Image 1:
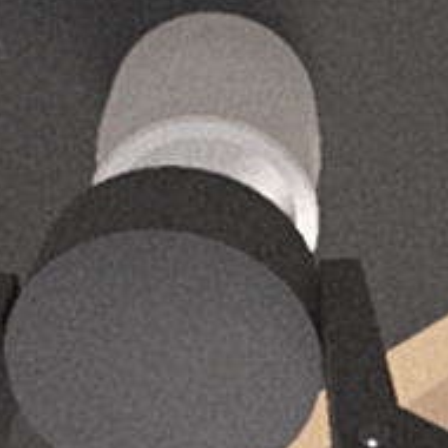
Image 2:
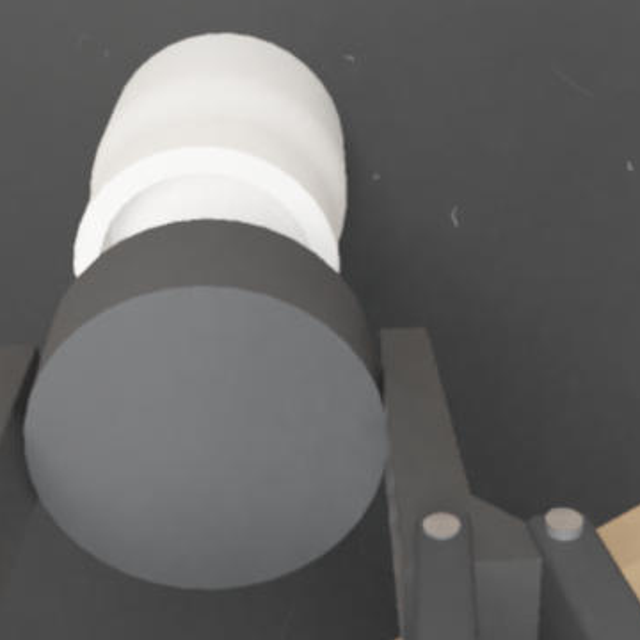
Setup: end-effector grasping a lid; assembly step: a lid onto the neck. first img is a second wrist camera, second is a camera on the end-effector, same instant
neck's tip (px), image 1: (202, 225)
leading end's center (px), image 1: (178, 294)
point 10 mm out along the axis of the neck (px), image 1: (200, 247)
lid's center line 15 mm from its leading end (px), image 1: (170, 337)
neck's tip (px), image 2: (207, 274)
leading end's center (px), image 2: (212, 366)
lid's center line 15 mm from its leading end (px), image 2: (209, 412)
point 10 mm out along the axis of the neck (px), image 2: (203, 297)
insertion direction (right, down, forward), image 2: [-0.02, -0.50, 0.87]
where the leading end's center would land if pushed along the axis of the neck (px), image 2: (223, 281)
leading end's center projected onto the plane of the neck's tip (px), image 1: (188, 219)
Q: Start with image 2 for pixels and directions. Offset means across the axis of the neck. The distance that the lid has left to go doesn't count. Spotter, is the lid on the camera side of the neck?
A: No
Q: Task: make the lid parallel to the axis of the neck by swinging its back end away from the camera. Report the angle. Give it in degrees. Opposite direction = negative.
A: 1
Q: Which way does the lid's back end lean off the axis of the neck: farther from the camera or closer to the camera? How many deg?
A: 1° closer
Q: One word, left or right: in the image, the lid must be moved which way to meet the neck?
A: left
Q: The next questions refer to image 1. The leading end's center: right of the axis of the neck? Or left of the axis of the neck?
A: left
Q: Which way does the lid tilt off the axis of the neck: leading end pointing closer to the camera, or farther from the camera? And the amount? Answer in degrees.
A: 1° closer
